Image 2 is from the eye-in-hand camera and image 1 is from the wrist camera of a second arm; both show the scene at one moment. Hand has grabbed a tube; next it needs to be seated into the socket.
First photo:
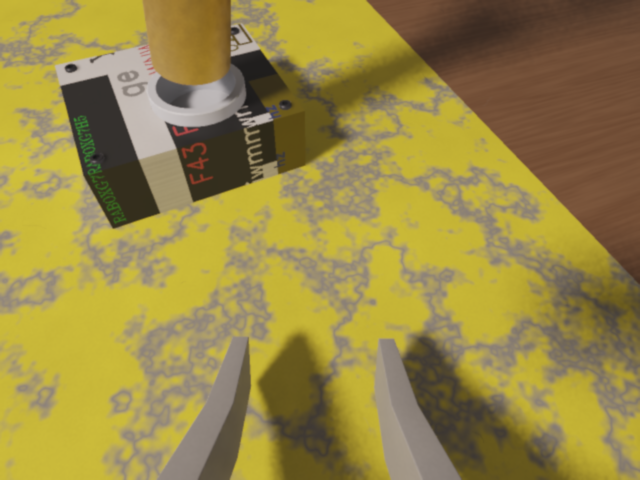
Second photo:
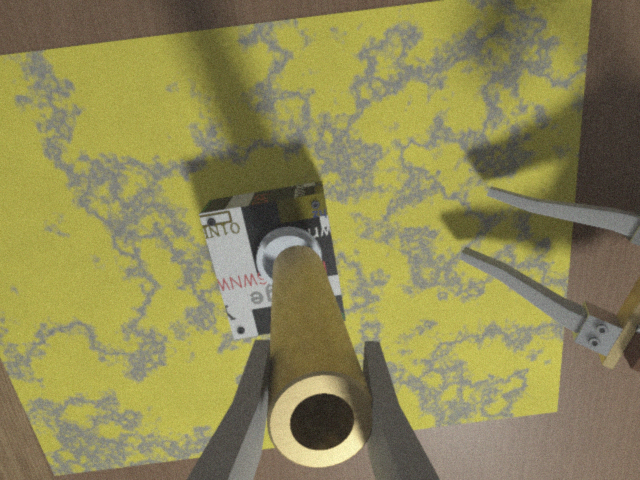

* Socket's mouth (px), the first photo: (195, 83)
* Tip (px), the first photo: (191, 60)
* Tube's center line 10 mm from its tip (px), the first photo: (189, 34)
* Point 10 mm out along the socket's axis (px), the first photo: (190, 59)
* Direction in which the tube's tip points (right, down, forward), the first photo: [-0.17, 0.57, 0.80]
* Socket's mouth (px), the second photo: (289, 261)
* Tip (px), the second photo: (298, 269)
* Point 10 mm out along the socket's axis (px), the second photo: (288, 268)
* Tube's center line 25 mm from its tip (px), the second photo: (300, 285)
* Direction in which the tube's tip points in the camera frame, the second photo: [-0.11, -0.22, 0.97]
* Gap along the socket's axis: 12.6 mm
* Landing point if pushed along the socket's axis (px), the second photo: (298, 260)
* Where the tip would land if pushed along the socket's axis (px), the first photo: (198, 91)

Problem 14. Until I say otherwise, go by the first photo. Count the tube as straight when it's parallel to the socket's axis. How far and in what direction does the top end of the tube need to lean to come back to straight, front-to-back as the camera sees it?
4° away from the camera

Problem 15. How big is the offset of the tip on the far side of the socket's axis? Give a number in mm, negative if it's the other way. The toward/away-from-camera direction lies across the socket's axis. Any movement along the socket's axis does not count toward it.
-5.2

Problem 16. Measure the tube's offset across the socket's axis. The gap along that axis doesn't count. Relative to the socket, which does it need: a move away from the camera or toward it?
away

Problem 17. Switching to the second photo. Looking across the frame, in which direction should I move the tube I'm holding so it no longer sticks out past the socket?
To the left.

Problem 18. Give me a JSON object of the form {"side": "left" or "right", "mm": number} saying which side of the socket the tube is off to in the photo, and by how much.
{"side": "right", "mm": 5.2}
